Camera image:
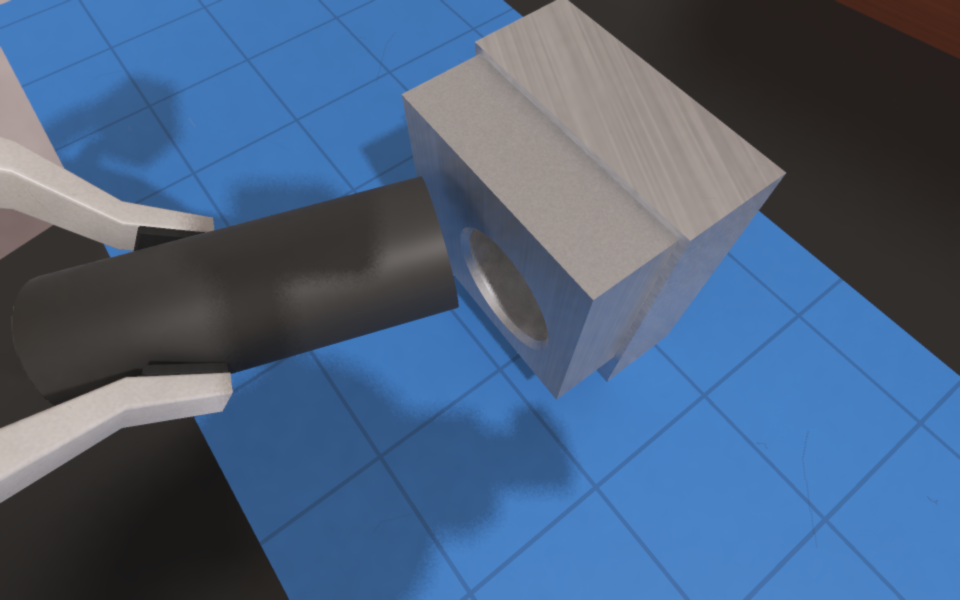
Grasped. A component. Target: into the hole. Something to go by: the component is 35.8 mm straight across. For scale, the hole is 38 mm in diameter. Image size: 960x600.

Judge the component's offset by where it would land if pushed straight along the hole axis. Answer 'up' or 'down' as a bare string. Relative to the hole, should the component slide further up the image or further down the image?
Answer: down
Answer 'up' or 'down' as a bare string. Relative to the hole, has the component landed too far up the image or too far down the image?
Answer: up
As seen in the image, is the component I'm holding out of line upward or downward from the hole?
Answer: upward
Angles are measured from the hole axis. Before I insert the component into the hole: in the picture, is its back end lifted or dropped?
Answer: Lifted
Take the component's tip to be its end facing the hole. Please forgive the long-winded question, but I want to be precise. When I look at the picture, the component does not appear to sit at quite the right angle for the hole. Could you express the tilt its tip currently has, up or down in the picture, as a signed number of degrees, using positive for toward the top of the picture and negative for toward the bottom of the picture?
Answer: -16°
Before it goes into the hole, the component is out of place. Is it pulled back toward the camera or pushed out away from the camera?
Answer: Pulled back
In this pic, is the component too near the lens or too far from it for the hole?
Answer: Too near
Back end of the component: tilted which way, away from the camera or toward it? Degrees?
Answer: Away from the camera, 9°
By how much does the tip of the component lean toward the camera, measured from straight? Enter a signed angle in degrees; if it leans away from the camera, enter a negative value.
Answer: 9°
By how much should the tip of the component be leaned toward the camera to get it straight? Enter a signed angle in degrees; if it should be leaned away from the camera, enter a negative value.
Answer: -9°
